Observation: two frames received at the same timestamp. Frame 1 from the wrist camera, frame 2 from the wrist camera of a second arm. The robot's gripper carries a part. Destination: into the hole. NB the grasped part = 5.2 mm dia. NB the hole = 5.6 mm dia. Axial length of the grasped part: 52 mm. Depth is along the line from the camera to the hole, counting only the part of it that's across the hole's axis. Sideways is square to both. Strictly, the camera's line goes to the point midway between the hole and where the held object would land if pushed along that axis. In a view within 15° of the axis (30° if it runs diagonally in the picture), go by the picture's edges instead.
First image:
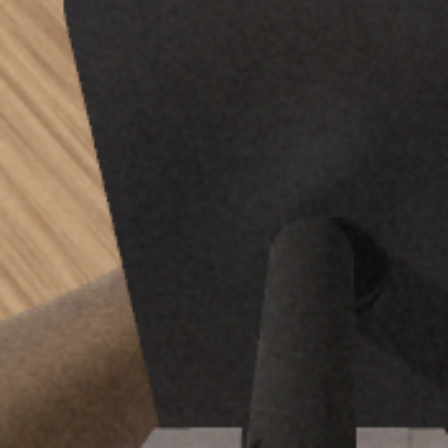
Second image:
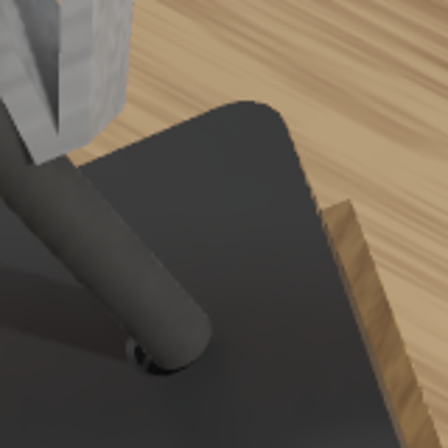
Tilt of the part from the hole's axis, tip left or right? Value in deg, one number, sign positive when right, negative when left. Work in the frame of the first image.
-10
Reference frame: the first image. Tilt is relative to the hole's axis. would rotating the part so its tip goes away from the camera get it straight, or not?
no
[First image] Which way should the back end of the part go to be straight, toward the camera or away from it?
Away from the camera, by 5°.
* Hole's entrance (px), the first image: (339, 273)
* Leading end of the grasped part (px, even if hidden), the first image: (311, 257)
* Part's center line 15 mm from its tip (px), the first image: (304, 385)
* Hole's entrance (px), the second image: (167, 340)
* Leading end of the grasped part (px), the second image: (185, 343)
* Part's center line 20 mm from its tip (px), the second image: (38, 182)
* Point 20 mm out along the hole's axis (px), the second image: (70, 164)
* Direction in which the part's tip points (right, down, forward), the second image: [0.50, 0.42, 0.76]
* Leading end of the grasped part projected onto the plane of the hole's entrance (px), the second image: (187, 347)
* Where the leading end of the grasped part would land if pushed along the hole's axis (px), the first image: (313, 253)
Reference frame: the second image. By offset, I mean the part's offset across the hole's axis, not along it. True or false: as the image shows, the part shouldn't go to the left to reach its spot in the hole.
False
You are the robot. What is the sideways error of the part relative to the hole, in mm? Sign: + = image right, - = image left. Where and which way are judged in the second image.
+1.1 mm
